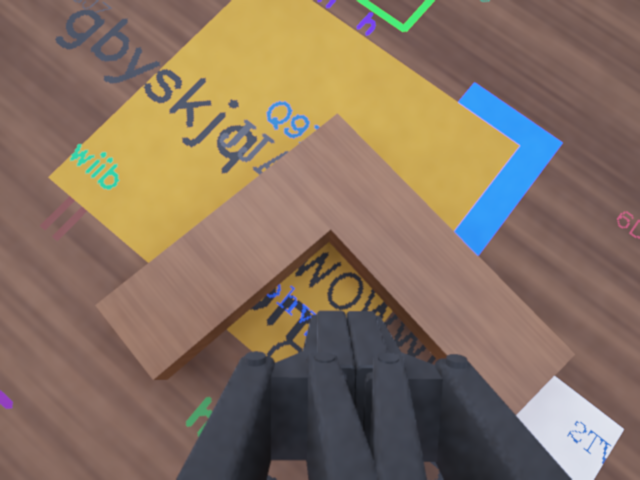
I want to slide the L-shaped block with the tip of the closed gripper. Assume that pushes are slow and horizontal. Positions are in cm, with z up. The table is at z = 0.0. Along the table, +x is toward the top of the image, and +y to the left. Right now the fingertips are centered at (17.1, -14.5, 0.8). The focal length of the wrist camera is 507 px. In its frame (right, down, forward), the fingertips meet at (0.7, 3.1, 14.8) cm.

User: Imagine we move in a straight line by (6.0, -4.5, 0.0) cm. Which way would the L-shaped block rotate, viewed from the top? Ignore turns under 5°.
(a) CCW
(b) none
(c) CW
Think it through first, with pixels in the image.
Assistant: The push goes from (344, 347) to (479, 160).
In the image, it goes mostly up.
The center of mass is at (336, 265).
The push's line passes right of the center of mass.
Pushing up, right of the center of mass, turns it counterclockwise.
Answer: a
